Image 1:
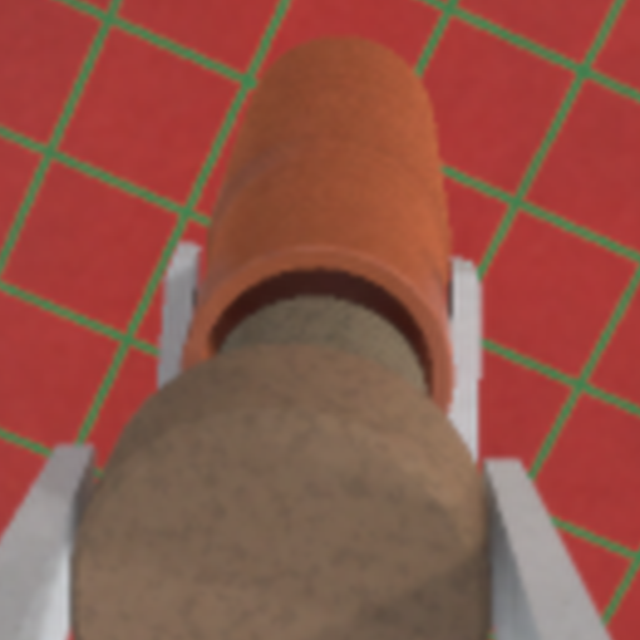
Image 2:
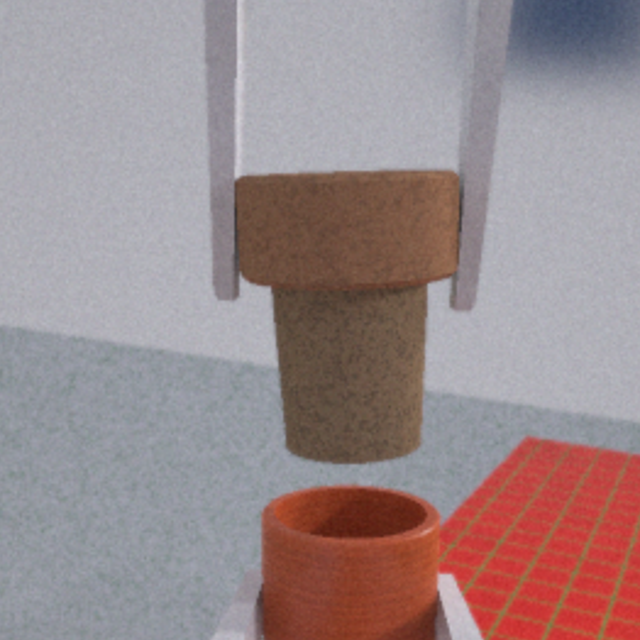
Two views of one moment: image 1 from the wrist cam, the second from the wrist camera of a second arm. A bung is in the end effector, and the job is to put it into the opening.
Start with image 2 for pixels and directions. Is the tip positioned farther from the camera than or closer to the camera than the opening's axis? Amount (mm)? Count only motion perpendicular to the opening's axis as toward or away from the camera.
1.9 mm farther
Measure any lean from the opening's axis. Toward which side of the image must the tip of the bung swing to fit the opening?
Left
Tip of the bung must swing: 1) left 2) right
1
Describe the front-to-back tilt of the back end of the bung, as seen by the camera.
Leaning toward the camera
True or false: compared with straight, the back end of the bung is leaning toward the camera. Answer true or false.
true
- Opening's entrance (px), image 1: (316, 379)
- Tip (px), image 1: (316, 401)
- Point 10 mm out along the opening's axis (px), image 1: (313, 411)
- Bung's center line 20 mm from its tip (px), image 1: (301, 482)
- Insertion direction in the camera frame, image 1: [0.02, -0.25, 0.97]
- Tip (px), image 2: (353, 442)
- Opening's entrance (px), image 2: (350, 511)
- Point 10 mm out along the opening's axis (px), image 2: (351, 455)
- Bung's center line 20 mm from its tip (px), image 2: (350, 327)
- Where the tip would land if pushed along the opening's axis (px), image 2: (352, 508)
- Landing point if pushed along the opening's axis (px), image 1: (320, 363)
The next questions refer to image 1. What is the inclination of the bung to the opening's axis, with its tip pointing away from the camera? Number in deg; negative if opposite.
-2
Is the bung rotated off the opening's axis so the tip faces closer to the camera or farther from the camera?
Closer
